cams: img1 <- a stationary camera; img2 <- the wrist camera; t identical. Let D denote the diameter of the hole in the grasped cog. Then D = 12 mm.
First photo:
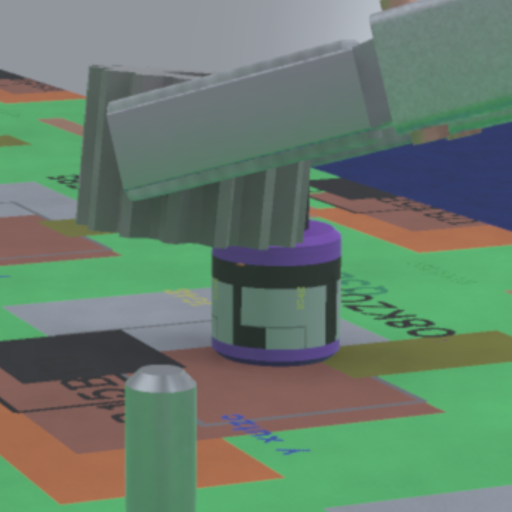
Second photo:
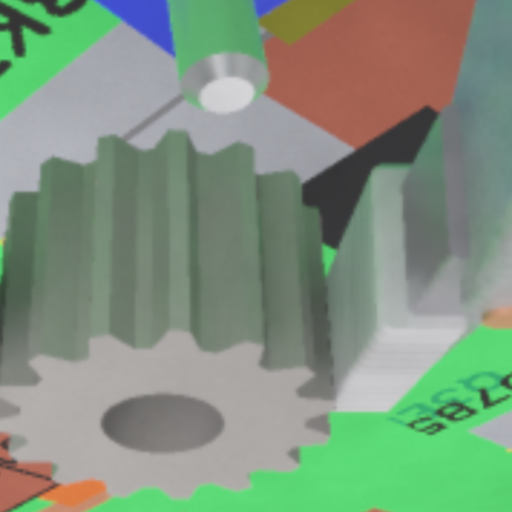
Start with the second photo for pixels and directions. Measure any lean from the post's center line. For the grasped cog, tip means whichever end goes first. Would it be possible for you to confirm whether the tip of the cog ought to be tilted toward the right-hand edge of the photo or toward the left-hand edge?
It ought to be tilted toward the left-hand edge.

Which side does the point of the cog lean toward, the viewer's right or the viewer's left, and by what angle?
The viewer's right, 5°

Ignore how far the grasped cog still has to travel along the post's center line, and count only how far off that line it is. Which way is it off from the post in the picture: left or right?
Left

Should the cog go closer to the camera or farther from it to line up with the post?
Farther

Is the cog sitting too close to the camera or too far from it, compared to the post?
Too close

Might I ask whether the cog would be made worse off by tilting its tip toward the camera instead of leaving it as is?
No

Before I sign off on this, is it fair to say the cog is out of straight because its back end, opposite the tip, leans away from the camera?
No

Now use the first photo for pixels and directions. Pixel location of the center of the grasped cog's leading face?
[188, 231]

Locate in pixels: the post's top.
[160, 370]

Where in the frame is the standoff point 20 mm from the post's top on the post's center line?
[161, 235]

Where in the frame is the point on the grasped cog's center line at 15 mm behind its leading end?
[197, 130]

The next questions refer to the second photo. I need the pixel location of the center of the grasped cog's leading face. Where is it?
[162, 234]

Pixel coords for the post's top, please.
[226, 95]

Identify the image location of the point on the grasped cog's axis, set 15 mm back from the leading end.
[162, 353]

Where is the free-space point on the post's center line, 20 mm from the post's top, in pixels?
[251, 237]

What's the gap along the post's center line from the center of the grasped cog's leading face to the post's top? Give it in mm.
18.9 mm

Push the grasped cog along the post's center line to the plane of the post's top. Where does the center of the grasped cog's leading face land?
[145, 99]

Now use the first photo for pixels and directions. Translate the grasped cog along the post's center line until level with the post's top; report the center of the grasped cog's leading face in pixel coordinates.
[187, 355]
